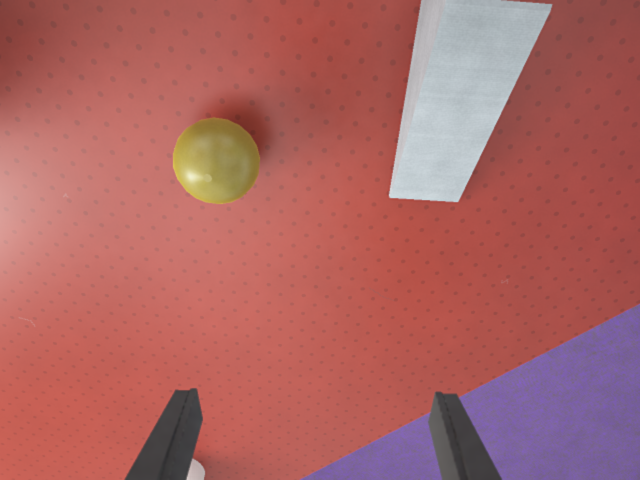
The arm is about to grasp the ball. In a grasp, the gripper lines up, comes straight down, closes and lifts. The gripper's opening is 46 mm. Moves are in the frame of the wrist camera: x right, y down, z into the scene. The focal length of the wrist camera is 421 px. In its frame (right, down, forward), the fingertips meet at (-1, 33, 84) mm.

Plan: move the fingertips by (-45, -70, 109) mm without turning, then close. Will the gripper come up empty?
No.

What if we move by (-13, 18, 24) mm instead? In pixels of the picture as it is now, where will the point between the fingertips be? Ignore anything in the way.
(266, 437)

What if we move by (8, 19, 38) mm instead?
(344, 419)

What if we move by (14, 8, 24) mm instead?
(372, 399)

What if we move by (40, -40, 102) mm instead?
(408, 223)
